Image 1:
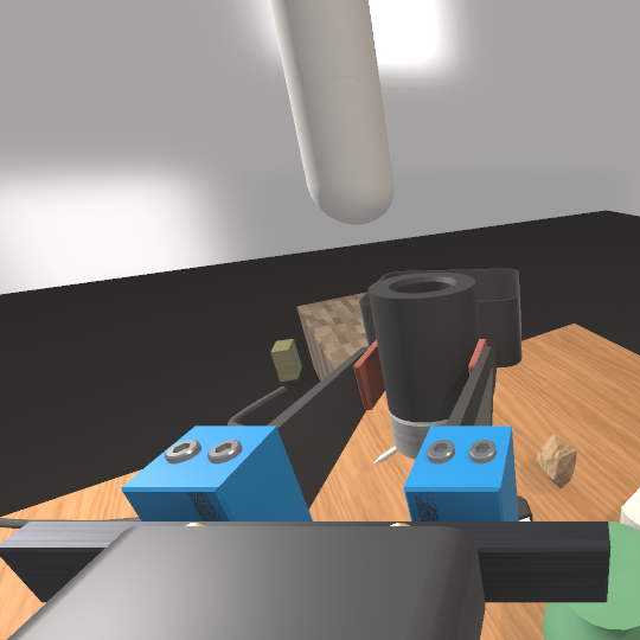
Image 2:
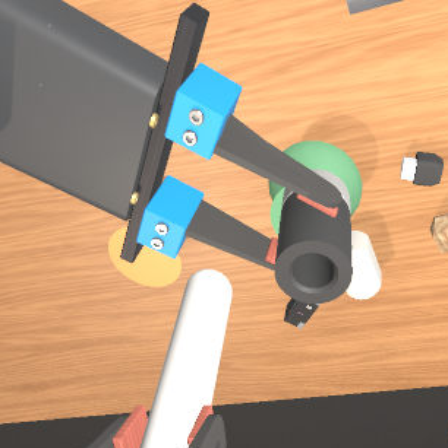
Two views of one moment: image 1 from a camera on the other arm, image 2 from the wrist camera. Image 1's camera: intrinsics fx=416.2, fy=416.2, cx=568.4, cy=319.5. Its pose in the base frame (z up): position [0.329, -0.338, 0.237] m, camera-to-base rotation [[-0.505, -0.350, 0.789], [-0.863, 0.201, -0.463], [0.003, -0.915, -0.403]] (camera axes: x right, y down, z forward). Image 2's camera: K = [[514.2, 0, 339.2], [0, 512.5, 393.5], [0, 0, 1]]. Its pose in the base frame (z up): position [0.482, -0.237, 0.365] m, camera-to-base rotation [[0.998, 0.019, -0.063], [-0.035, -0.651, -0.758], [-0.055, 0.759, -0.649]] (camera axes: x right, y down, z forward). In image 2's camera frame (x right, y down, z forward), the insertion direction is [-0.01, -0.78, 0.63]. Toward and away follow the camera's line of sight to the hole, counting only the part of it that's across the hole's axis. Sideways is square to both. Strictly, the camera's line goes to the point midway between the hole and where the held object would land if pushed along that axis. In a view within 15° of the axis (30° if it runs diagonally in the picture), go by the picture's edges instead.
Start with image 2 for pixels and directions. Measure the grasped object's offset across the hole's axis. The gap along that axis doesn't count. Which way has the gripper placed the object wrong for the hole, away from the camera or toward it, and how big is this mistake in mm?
Toward the camera, 8.7 mm.

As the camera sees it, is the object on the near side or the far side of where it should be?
the near side

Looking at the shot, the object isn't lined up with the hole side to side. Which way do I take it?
Right
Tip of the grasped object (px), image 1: [358, 223]
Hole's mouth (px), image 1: [423, 284]
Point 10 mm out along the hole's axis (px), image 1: [419, 252]
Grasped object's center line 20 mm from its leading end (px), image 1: [340, 116]
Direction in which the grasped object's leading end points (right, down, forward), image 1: [0.00, 0.94, 0.34]
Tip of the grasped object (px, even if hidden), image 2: [212, 278]
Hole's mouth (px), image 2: [313, 274]
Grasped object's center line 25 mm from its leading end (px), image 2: [200, 327]
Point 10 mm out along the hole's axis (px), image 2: [312, 290]
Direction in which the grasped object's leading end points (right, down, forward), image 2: [-0.01, -0.78, 0.63]
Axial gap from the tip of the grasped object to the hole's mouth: 23.0 mm
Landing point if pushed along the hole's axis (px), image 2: [221, 239]
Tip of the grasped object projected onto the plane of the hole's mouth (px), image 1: [376, 327]

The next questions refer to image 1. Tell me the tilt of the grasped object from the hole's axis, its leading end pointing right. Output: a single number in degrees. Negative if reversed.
0
